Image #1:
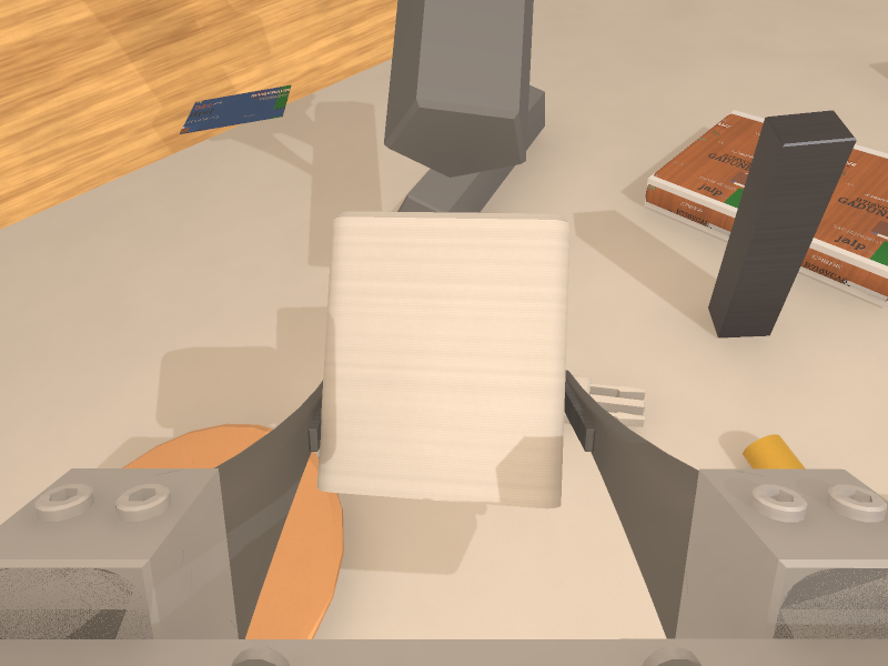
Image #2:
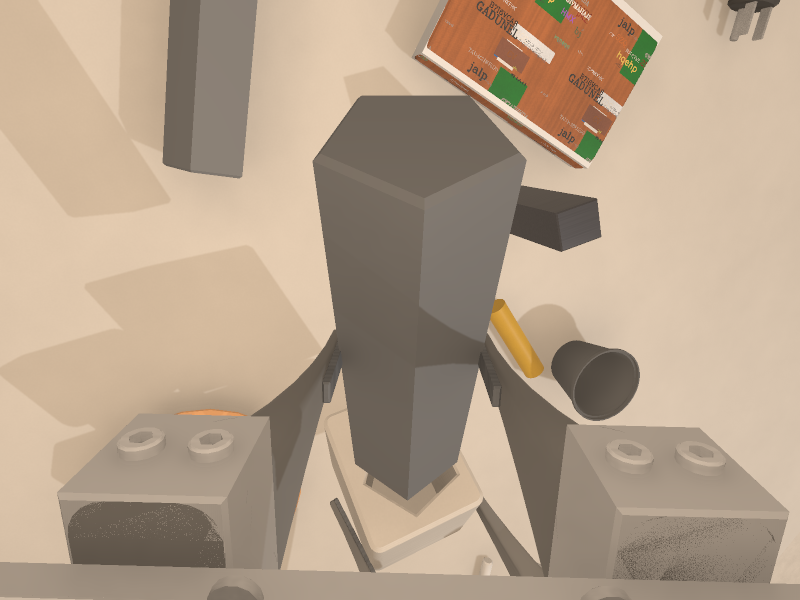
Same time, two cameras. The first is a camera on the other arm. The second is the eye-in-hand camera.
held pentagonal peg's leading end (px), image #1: (458, 145)
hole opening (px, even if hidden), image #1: (468, 239)
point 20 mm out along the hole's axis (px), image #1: (472, 159)
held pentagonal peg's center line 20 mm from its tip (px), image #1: (463, 73)
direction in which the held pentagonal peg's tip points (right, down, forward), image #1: [-0.07, 0.98, -0.18]
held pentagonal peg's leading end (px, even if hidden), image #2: (405, 448)
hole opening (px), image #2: (409, 463)
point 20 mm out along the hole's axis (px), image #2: (413, 447)
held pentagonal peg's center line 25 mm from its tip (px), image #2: (407, 416)
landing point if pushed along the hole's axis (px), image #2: (402, 466)
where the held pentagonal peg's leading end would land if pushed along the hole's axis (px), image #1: (454, 239)
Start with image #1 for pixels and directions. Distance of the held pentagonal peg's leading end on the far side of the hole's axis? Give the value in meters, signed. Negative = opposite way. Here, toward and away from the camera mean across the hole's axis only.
0.0003
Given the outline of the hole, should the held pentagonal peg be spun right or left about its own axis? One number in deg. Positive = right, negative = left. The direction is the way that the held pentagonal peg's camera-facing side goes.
5
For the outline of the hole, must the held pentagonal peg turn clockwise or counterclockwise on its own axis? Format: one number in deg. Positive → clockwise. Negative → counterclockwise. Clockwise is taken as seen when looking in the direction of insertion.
-5
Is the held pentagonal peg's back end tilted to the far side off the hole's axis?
yes
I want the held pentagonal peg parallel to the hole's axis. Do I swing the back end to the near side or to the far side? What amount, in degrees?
7° to the near side
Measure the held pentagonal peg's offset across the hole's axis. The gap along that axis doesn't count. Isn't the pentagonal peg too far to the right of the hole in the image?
No
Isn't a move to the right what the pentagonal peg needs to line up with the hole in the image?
Yes
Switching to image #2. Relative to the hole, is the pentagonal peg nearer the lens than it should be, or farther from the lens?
Nearer
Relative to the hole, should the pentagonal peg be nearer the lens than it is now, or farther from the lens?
Farther
